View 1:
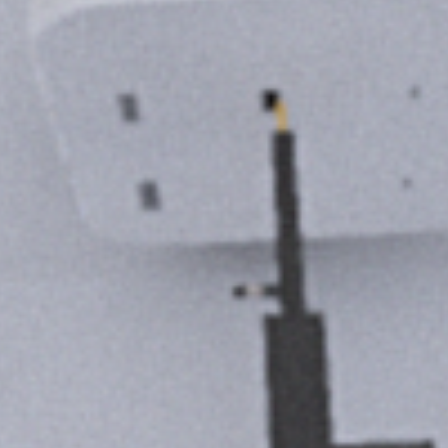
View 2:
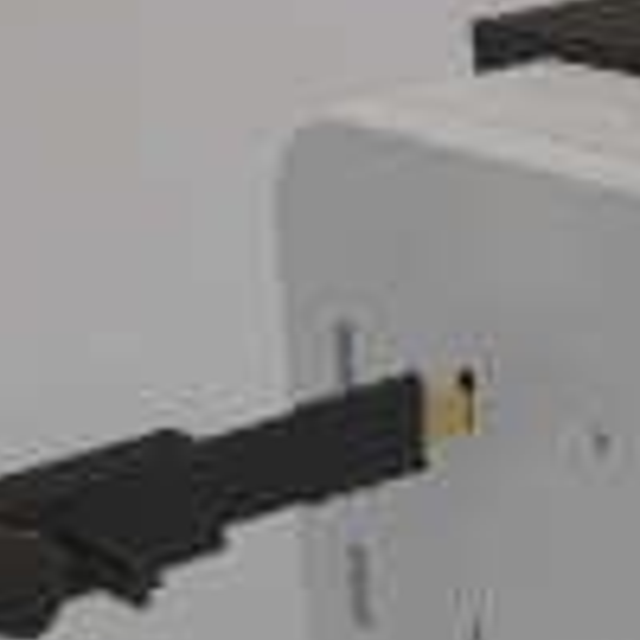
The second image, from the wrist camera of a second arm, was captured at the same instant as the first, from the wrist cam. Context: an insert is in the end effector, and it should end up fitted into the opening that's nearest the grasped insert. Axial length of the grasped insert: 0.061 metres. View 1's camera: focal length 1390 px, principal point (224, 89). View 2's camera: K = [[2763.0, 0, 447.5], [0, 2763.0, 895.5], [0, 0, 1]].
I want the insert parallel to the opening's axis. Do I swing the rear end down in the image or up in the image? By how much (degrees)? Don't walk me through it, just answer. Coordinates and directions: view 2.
0 deg
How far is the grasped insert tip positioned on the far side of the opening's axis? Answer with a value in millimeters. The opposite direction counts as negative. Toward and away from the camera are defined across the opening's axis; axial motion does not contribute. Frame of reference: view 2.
-0.9
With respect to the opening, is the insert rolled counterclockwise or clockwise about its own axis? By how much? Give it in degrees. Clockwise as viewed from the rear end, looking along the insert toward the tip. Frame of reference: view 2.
Can't tell exactly from this view: probably between 15 deg clockwise and 17 deg counterclockwise. I'd look again from closer, or from another side.
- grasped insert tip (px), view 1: (280, 106)
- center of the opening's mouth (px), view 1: (271, 100)
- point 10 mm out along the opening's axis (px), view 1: (275, 178)
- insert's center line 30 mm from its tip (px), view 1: (295, 356)
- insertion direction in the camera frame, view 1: [-0.03, -0.84, 0.54]
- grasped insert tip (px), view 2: (469, 405)
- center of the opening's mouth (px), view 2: (466, 398)
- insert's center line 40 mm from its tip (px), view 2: (55, 532)
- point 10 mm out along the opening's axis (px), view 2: (371, 427)
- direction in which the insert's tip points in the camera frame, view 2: [0.77, -0.33, 0.55]
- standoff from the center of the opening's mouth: 0.6 mm
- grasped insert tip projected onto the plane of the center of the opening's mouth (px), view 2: (474, 403)
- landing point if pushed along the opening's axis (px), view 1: (280, 101)
